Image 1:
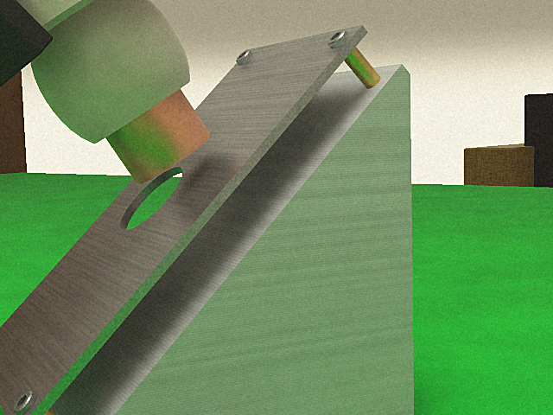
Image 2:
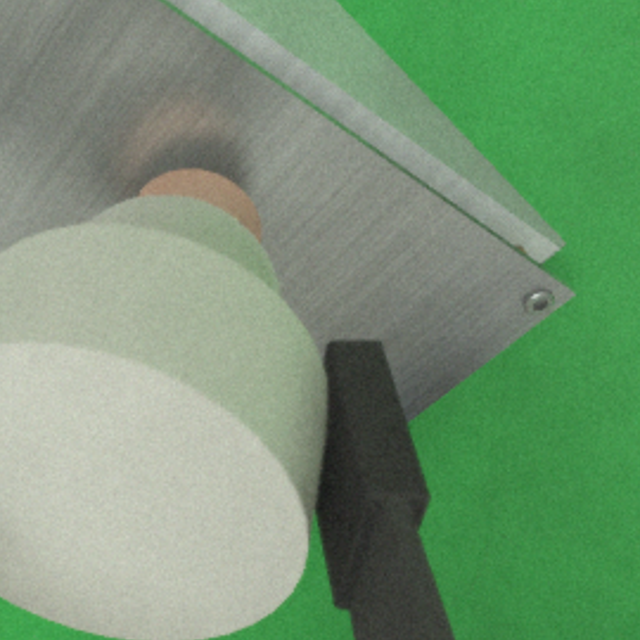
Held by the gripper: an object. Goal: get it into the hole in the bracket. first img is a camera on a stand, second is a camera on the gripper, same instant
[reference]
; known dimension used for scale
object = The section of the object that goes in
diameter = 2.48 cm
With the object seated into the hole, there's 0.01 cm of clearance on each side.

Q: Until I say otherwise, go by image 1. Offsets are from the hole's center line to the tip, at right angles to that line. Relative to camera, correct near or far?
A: Far

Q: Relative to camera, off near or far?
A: Near

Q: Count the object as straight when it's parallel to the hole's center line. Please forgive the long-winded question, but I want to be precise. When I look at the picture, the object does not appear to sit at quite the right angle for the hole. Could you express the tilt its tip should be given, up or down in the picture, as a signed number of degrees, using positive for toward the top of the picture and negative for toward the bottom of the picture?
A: +11.4°

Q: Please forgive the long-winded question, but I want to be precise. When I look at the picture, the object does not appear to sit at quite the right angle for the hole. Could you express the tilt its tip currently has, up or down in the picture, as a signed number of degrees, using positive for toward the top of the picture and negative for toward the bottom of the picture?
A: -11.4°

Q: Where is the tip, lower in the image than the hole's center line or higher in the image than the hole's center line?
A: Higher

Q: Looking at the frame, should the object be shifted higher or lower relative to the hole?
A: Lower

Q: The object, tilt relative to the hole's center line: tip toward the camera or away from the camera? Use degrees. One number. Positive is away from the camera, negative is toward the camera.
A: -10.9
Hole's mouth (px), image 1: (151, 198)
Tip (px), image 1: (174, 160)
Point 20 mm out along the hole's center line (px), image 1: (102, 151)
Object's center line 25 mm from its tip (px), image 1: (123, 84)
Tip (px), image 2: (196, 225)
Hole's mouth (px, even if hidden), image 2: (193, 276)
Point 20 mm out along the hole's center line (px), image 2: (200, 341)
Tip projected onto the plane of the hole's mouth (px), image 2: (194, 207)
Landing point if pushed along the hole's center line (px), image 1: (189, 175)

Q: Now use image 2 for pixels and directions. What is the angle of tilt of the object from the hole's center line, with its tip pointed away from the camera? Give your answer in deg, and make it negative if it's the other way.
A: 3.3
